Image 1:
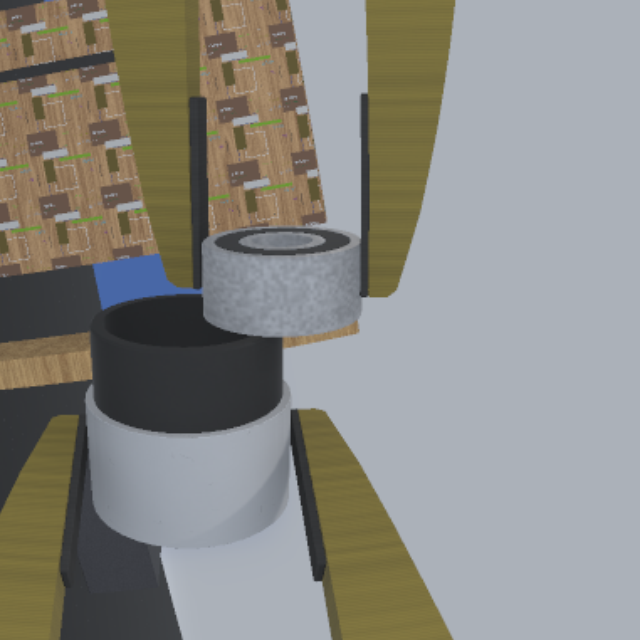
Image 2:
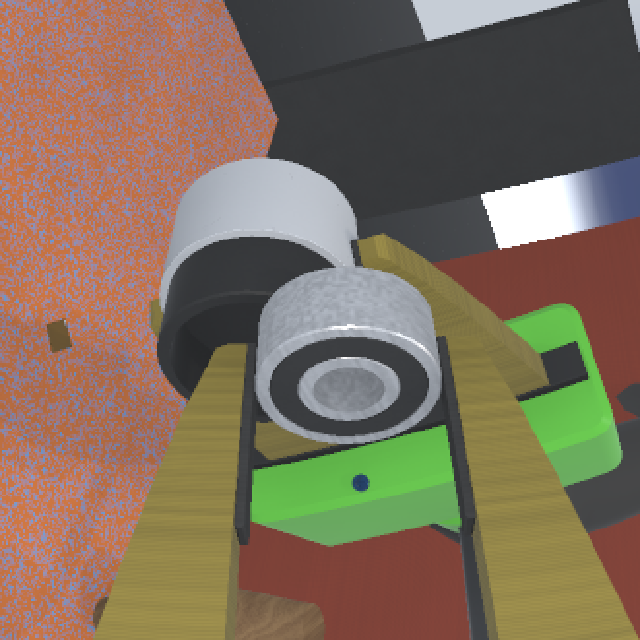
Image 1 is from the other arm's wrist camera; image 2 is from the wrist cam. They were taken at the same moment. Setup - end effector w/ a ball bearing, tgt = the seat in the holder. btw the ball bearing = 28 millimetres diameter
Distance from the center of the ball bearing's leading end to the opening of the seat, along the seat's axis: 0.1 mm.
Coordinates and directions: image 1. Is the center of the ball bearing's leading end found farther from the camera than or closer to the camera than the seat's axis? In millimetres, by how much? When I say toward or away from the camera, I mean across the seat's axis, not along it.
Farther, 3.3 mm
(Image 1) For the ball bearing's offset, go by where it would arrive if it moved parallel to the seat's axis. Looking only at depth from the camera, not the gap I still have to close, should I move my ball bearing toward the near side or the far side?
Toward the near side.
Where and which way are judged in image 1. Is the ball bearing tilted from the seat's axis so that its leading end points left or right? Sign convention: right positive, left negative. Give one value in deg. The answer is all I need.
0
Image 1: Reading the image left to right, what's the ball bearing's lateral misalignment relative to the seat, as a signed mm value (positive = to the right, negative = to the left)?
+16.8 mm
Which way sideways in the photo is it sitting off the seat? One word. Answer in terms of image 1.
right
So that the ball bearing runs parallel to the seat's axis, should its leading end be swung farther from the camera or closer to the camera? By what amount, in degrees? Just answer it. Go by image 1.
0°
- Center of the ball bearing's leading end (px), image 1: (282, 311)
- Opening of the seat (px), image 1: (186, 319)
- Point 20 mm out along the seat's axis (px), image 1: (183, 206)
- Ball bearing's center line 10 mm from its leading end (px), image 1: (282, 256)
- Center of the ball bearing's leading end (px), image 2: (346, 330)
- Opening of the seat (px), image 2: (255, 363)
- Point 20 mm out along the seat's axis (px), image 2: (249, 458)
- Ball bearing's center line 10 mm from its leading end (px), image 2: (348, 376)
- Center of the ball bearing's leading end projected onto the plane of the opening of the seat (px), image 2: (346, 329)
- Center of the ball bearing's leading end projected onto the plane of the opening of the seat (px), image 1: (282, 312)
